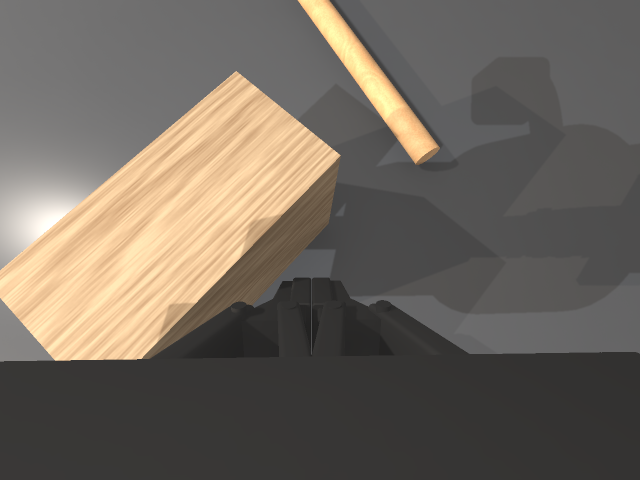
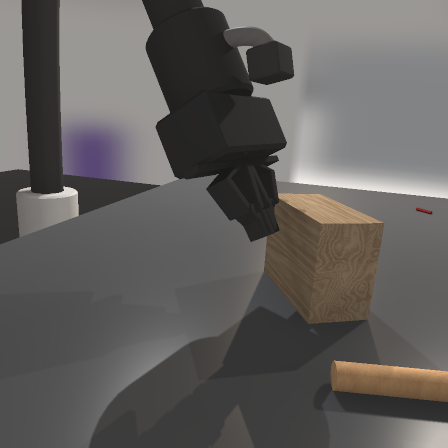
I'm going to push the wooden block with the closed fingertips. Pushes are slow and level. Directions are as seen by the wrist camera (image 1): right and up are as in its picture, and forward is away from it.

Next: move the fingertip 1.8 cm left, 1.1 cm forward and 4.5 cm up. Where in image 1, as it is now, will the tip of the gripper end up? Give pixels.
[270, 191]

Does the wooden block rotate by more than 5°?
Yes.

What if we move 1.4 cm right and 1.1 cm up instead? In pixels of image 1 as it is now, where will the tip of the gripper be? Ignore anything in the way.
[347, 272]

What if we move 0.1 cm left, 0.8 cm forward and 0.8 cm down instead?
[309, 315]
